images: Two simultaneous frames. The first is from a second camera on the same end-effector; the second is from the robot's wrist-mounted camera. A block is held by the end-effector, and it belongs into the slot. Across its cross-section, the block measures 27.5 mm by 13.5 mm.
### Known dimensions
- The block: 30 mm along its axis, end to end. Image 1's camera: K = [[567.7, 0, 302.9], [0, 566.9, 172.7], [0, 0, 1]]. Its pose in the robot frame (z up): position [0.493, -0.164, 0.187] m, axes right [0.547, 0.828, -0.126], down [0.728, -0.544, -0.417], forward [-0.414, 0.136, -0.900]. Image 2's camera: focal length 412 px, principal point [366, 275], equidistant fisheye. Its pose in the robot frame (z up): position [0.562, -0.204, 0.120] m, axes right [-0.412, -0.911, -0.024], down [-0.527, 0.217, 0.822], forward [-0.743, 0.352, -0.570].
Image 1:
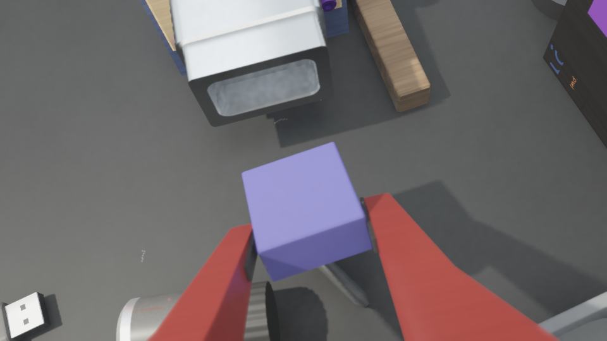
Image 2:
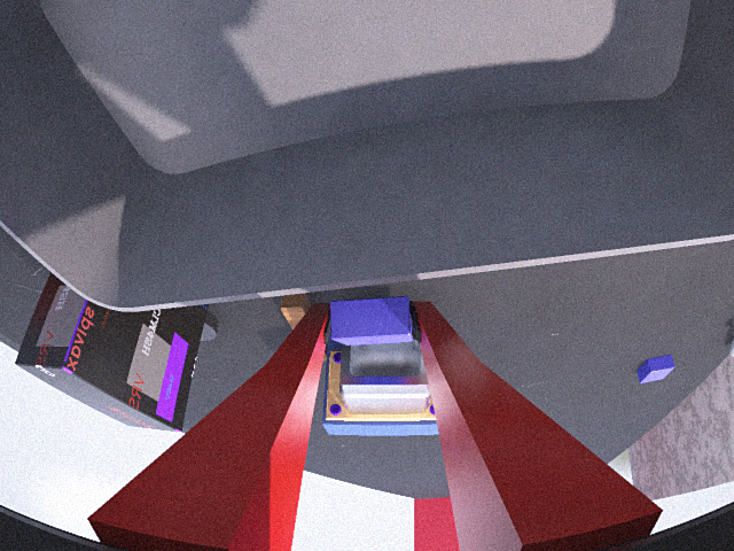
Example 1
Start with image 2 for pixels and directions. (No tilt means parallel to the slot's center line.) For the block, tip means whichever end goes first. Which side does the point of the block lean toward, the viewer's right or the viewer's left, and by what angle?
The viewer's right, 5°
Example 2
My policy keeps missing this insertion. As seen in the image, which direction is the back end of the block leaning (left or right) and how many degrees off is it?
Left, 5 degrees
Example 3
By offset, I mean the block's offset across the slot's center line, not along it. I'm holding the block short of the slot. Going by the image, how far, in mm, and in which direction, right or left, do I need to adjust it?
2.4 mm, right
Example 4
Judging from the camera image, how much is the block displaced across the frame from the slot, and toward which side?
2.4 mm toward the left
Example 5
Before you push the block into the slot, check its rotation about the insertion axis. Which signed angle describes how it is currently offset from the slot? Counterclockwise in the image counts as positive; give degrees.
+2°
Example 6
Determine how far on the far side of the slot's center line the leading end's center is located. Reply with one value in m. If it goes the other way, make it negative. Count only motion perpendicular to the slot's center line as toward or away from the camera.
0.0009
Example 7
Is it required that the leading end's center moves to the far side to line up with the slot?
no
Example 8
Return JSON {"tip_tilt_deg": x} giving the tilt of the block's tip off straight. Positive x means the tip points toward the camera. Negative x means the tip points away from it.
{"tip_tilt_deg": -21}
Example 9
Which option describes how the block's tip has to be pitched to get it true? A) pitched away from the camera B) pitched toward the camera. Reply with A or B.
B
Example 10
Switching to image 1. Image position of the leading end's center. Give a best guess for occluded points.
[293, 172]
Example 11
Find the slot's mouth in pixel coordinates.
[265, 89]
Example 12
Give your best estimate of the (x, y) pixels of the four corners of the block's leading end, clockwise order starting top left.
[242, 172], [332, 141], [341, 173], [256, 202]
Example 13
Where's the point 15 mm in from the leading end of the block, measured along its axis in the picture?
[304, 209]
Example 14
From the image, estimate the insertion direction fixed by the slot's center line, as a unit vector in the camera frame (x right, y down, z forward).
[-0.22, -0.87, 0.43]
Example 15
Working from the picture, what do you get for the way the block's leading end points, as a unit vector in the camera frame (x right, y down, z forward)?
[-0.21, -0.65, 0.73]
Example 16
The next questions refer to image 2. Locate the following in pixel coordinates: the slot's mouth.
[385, 357]
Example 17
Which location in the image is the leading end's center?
[377, 327]
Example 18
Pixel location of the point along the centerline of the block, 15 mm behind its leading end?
[373, 322]
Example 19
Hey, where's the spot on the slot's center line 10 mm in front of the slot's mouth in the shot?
[384, 348]
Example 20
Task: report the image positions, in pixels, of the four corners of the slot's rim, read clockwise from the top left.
[351, 339], [419, 338], [421, 376], [349, 376]
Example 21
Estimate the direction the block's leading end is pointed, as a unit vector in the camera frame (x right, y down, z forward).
[0.12, 0.23, 0.96]
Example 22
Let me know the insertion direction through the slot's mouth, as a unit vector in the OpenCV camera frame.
[0.06, 0.57, 0.82]
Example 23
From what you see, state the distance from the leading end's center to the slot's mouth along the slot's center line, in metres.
0.0299
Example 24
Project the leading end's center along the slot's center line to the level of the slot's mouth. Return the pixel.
[380, 356]
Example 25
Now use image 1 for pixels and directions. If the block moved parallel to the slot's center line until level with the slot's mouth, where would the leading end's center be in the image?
[273, 88]
